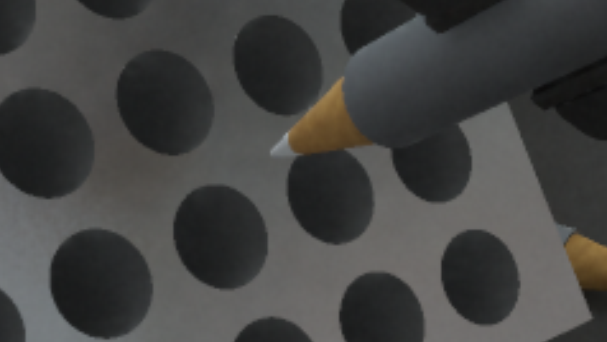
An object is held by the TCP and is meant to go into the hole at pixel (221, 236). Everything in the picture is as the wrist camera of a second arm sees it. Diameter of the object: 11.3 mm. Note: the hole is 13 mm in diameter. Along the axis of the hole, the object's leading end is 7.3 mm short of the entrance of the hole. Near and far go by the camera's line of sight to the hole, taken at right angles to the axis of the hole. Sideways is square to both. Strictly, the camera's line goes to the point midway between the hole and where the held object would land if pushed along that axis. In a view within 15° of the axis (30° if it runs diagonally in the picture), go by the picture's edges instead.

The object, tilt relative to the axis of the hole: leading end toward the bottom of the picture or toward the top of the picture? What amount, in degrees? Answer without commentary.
Up, 1 degree

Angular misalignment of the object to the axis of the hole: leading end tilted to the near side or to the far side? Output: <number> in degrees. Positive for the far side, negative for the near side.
1

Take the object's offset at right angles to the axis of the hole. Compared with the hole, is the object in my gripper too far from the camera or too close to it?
It's too far from the camera.

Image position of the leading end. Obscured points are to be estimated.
[274, 153]

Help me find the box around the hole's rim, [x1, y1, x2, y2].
[173, 184, 268, 289]

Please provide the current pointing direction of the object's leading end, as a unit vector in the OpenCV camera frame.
[-0.49, 0.10, 0.87]

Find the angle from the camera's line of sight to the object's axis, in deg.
33 degrees

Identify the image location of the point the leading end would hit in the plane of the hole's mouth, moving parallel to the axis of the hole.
[245, 169]

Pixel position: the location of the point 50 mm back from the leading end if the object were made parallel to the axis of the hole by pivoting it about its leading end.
[542, 5]

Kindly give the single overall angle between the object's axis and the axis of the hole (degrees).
1 degree
